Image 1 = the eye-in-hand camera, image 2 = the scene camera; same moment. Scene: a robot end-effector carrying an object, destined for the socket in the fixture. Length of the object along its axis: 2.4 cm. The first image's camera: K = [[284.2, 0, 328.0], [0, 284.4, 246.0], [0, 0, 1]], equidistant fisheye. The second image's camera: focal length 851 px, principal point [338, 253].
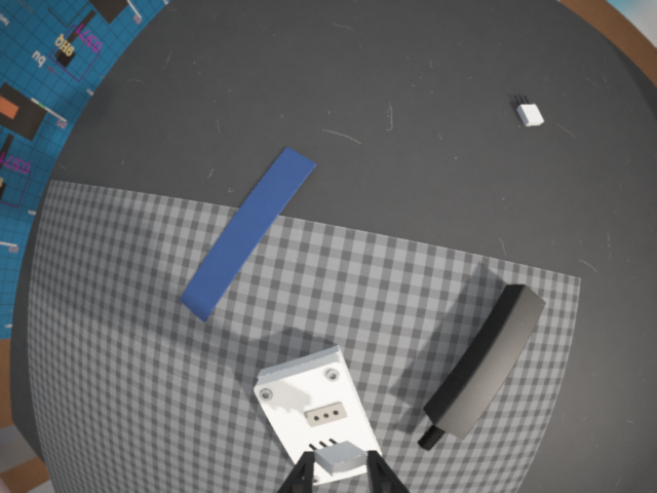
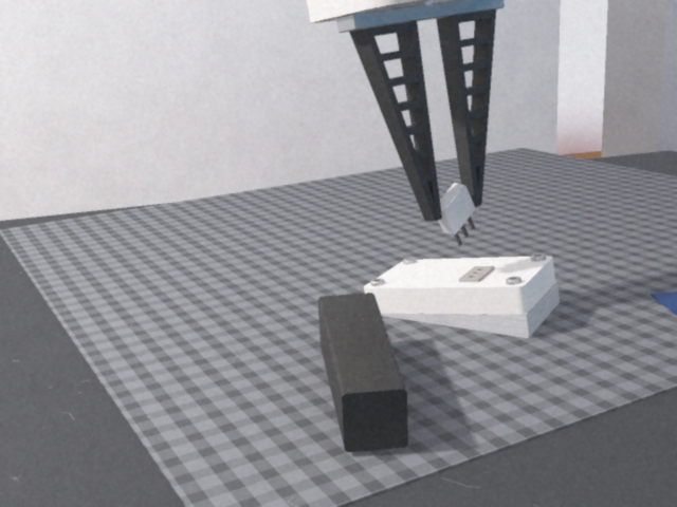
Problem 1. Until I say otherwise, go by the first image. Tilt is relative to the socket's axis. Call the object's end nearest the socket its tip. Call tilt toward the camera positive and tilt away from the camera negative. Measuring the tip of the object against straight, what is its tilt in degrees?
-13.3°
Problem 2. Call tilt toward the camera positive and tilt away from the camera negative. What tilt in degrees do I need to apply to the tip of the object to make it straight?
+13.3°
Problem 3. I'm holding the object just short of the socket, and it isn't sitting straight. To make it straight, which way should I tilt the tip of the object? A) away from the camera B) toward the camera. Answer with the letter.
B
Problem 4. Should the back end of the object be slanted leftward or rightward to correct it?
It should be slanted leftward.
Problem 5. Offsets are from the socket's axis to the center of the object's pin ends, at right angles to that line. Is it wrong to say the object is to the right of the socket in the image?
Yes
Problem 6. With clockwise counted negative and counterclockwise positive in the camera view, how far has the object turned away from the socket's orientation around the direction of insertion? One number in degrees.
-20.5°
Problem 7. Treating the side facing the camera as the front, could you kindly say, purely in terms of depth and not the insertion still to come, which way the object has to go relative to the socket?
Toward the front
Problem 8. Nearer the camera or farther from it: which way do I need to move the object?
Nearer the camera.
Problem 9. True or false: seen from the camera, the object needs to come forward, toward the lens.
True
